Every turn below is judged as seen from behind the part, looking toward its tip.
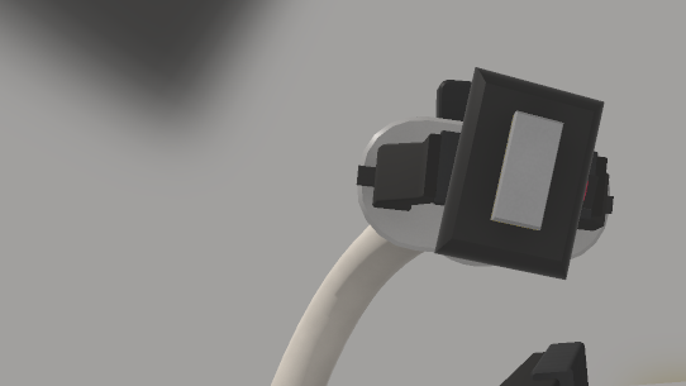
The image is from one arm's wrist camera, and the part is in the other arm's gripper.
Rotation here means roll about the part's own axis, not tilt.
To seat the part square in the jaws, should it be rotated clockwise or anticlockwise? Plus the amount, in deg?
clockwise, 6.4°
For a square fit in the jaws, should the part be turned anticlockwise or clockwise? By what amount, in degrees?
clockwise, 6.4°
